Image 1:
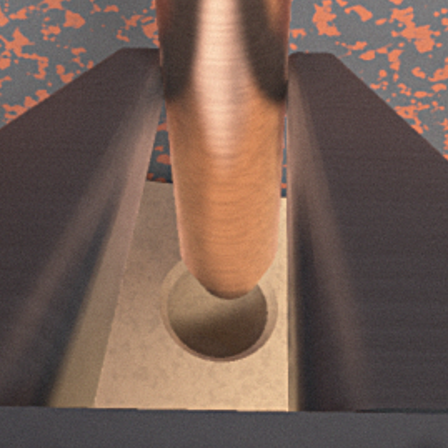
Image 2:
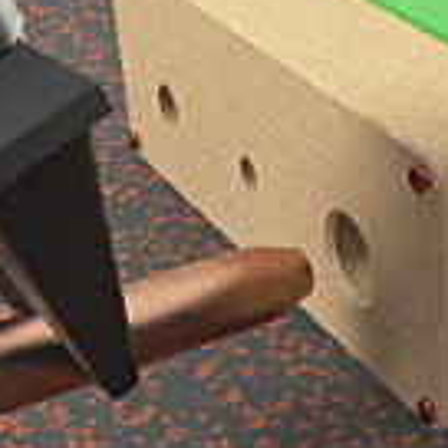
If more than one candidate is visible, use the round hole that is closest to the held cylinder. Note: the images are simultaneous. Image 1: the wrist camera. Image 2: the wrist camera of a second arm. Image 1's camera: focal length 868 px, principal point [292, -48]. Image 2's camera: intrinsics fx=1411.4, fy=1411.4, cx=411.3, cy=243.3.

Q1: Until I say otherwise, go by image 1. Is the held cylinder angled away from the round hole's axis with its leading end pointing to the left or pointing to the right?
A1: Right

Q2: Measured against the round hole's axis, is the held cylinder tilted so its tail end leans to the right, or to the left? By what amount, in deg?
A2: Left, 9 degrees

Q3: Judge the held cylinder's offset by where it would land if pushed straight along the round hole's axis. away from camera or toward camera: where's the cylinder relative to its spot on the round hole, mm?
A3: toward camera, 1 mm

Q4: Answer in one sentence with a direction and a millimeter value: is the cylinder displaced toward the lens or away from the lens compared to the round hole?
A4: It is displaced 1 mm toward the lens.

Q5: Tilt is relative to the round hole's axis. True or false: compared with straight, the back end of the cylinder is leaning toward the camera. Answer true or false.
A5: true

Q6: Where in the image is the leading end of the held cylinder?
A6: [229, 268]

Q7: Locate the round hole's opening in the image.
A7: [219, 303]

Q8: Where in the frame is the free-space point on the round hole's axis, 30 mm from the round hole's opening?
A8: [248, 206]

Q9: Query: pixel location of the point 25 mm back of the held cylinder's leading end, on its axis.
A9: [228, 194]

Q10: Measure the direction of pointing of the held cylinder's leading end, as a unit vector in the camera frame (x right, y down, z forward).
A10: [-0.04, 0.73, 0.68]

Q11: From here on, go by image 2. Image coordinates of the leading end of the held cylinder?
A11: [298, 272]

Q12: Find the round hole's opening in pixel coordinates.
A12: [348, 258]

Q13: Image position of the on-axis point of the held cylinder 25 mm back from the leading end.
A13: [201, 303]

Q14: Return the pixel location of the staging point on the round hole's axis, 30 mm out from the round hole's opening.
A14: [225, 298]

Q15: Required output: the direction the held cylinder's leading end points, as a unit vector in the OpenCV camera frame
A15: [0.75, -0.25, 0.62]

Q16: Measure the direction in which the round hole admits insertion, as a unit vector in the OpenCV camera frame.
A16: [0.85, -0.27, 0.44]

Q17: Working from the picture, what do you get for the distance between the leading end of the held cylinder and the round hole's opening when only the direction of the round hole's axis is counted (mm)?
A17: 13 mm

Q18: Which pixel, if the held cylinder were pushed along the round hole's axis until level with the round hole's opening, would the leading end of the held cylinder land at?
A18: [348, 256]

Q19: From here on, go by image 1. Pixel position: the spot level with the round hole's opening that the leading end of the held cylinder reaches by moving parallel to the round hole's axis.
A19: [218, 306]

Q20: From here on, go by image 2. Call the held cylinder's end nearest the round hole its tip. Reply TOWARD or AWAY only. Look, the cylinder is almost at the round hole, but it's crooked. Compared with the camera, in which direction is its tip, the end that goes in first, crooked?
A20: AWAY

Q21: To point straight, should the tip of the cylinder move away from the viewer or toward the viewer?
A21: toward
